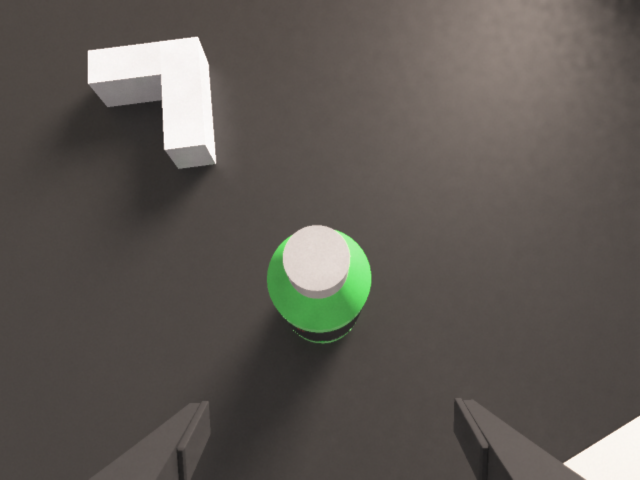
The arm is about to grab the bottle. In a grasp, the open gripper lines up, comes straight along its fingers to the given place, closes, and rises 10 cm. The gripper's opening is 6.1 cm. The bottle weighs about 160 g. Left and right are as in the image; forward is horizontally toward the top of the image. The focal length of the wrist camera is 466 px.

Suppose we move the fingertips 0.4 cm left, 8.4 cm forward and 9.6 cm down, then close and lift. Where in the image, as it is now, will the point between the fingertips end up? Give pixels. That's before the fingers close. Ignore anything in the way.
(322, 220)

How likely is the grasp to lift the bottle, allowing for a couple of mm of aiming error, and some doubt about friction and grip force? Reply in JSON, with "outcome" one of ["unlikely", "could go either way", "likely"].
{"outcome": "could go either way"}
